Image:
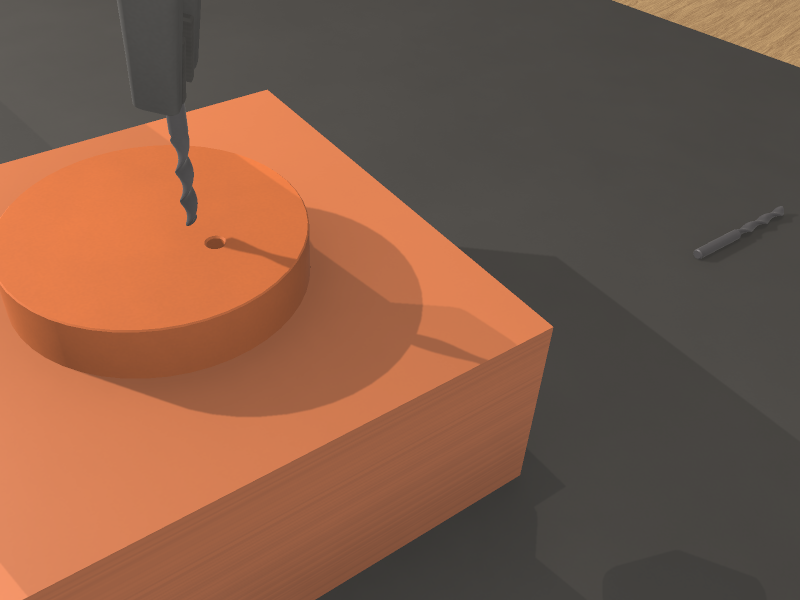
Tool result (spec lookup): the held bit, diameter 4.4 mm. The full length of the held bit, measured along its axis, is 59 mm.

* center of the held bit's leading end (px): (191, 220)
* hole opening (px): (215, 242)
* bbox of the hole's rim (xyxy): [206, 236, 224, 247]
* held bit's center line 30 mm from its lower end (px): (179, 139)
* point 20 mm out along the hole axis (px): (208, 177)
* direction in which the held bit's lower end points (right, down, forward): [-0.11, 0.55, 0.83]
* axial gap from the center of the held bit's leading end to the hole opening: 4.4 mm
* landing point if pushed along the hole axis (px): (193, 233)
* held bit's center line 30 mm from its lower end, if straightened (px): (177, 117)
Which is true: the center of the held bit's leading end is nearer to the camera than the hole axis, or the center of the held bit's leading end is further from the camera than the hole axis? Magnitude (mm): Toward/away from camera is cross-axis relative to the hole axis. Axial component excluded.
further, 4.6 mm
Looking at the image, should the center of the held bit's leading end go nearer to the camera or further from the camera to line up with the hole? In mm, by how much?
nearer, 4.6 mm
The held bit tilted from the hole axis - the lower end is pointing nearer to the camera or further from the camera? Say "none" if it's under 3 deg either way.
further
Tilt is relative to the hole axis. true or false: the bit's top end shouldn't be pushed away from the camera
false
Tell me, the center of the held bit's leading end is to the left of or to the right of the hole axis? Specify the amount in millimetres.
left, 5.4 mm
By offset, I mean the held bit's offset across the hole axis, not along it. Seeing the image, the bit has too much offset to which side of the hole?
The left
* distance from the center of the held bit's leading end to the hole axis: 7.1 mm
